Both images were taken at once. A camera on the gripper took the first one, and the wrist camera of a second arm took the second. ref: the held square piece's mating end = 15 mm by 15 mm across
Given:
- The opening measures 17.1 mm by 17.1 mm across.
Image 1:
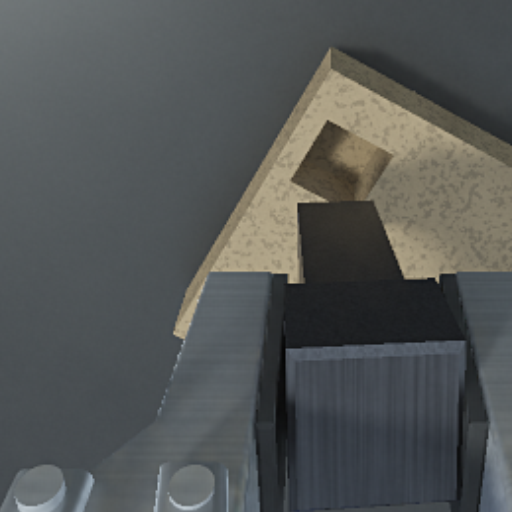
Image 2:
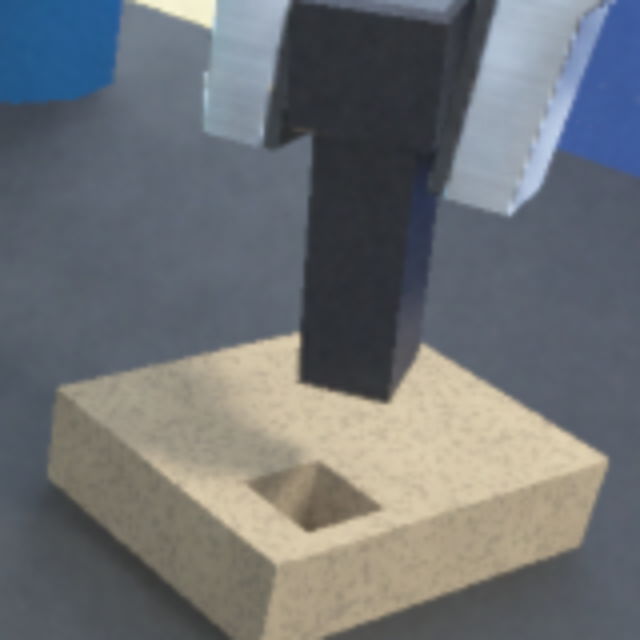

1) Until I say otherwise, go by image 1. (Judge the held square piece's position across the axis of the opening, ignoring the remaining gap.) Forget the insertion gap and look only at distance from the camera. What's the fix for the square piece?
Move it toward the camera.

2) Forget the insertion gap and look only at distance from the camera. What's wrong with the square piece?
Too far from the camera.

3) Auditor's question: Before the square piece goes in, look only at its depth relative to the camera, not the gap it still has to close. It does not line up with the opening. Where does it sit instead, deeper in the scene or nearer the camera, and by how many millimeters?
Deeper in the scene, 5.2 mm

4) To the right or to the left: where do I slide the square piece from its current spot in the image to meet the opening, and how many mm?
To the right, 1.6 mm

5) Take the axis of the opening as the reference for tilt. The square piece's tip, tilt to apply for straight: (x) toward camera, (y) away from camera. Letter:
x

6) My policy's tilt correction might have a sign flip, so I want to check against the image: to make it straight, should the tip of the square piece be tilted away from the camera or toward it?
The tip should be tilted toward the camera.

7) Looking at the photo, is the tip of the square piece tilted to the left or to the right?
To the left.

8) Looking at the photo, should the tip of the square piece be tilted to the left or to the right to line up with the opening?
To the right.

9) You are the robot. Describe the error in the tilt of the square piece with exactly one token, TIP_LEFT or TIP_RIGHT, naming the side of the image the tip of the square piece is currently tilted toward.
TIP_LEFT

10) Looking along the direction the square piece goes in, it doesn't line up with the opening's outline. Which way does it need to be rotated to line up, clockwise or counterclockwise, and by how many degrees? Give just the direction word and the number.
clockwise 30

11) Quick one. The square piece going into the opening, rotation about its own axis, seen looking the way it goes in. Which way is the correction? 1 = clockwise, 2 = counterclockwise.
1

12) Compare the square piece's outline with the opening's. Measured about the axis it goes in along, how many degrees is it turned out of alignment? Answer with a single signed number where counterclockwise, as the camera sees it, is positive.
+30 degrees
